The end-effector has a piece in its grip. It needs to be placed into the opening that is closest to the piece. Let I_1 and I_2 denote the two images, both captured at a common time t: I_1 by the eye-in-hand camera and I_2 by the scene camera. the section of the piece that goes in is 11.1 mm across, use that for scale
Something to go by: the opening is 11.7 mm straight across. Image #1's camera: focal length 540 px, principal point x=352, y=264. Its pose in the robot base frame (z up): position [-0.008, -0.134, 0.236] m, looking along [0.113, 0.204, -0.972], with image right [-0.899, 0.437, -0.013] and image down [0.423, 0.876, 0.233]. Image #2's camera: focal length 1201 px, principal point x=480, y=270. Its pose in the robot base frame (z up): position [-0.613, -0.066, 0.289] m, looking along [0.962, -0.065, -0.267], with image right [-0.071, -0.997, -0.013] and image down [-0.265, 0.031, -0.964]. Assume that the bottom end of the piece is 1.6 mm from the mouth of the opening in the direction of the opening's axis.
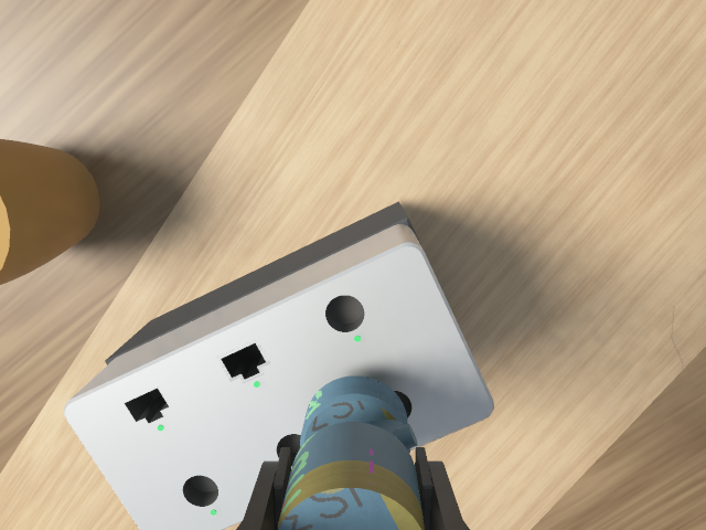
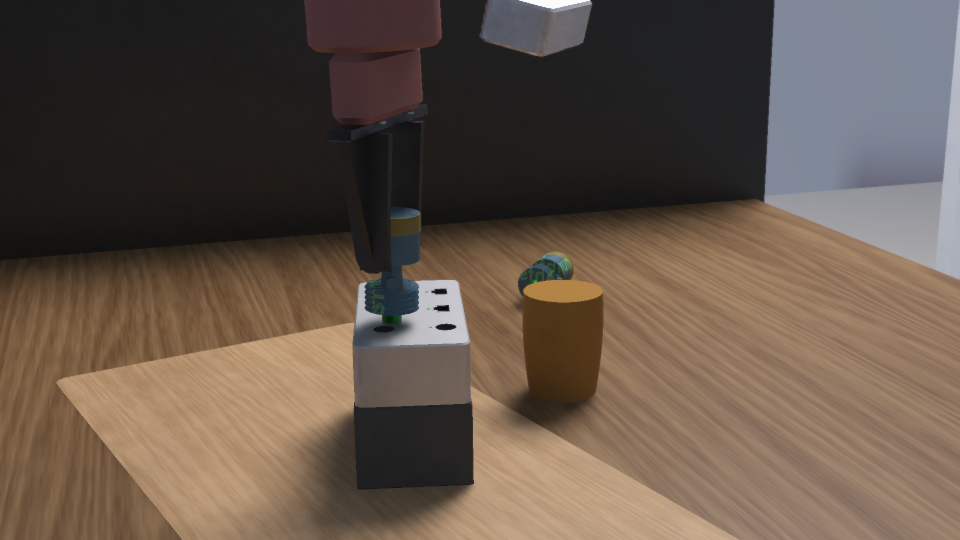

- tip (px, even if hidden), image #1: x=356, y=411
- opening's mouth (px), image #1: x=393, y=407
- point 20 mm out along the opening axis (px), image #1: x=397, y=443
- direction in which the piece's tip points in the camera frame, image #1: [0.03, -0.20, 0.98]
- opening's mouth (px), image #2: x=383, y=329
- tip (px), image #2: x=391, y=320
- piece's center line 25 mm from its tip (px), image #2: x=391, y=277
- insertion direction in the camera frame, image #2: [0.01, 0.96, 0.27]
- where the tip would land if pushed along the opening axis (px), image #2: x=391, y=323
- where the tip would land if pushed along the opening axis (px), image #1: x=356, y=409
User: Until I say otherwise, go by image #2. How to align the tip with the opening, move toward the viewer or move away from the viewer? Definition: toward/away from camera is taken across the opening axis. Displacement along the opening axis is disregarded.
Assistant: toward
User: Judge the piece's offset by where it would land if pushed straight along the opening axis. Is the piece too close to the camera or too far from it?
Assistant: Too far
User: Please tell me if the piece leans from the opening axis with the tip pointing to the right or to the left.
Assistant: left
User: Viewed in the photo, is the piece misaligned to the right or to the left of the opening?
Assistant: Right
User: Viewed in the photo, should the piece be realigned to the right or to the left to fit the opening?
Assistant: Left
